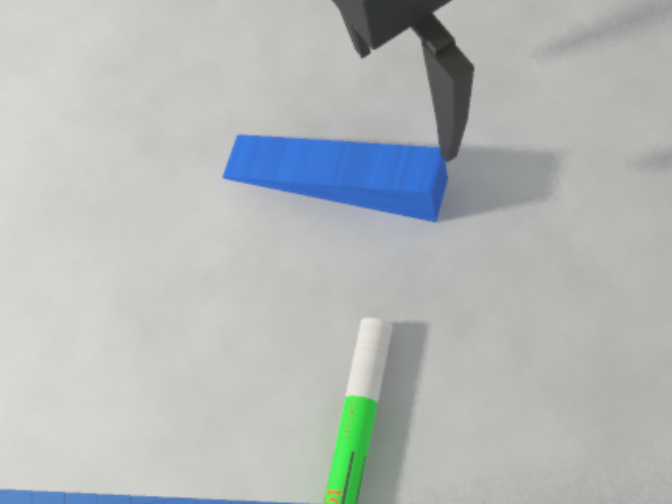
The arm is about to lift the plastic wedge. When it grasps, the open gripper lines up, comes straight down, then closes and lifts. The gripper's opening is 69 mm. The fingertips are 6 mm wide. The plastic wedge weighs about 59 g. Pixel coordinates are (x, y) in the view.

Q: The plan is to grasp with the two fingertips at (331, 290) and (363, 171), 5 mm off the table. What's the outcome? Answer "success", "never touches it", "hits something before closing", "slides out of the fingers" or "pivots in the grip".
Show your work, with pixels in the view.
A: Way in: a finger hits the plastic wedge at (363, 154).
Answer: hits something before closing
